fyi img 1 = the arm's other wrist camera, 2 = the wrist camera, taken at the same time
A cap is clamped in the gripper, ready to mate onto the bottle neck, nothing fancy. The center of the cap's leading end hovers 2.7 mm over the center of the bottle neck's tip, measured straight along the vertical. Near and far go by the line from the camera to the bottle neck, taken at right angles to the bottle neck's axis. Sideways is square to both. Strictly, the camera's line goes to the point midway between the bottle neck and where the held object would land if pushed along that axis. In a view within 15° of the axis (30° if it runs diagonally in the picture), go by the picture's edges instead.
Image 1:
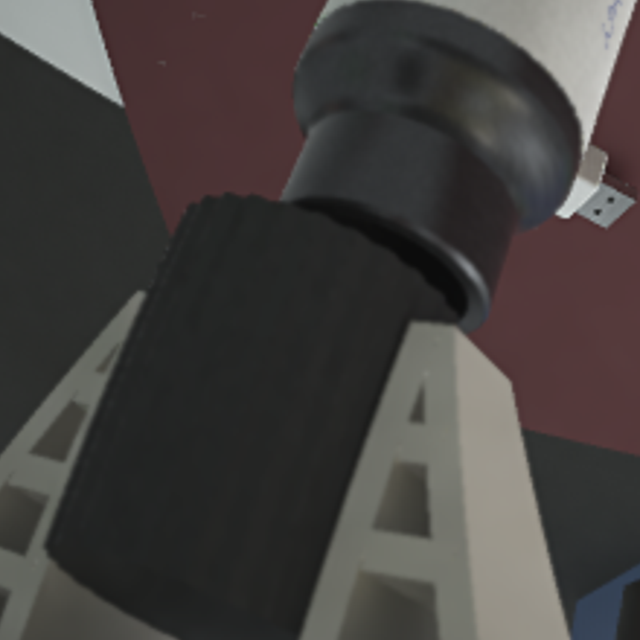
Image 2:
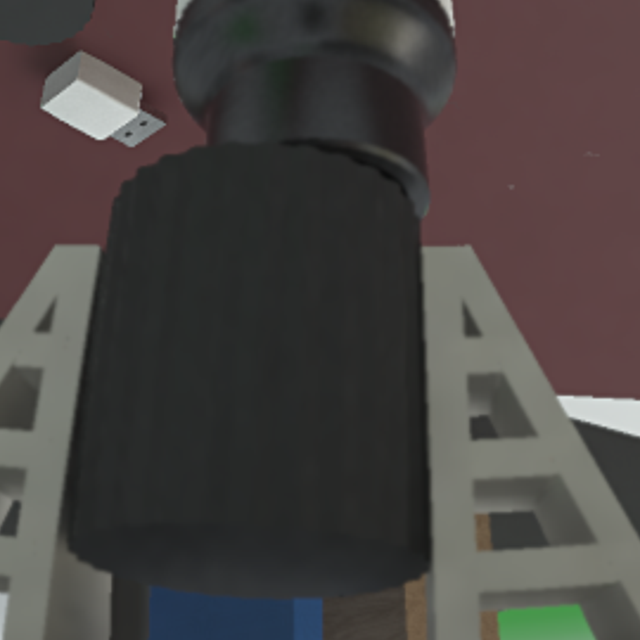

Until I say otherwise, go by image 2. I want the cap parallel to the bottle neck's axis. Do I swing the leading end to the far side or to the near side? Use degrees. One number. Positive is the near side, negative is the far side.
-1

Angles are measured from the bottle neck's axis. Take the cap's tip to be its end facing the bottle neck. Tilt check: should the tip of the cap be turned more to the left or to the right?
left

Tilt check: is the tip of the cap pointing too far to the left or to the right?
right

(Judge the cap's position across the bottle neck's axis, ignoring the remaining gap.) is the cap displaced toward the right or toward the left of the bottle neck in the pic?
toward the left
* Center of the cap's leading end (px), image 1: (320, 292)
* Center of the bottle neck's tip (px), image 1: (376, 276)
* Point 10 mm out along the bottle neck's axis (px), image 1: (341, 376)
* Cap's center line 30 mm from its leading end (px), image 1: (205, 619)
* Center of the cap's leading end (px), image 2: (265, 229)
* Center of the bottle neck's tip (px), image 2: (316, 208)
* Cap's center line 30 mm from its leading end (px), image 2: (249, 560)
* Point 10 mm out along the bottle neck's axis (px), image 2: (317, 305)
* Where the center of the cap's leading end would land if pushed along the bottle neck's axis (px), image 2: (266, 203)
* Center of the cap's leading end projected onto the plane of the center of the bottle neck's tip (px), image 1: (330, 266)

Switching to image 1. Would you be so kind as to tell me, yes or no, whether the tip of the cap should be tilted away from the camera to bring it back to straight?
Yes

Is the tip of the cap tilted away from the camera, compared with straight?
No
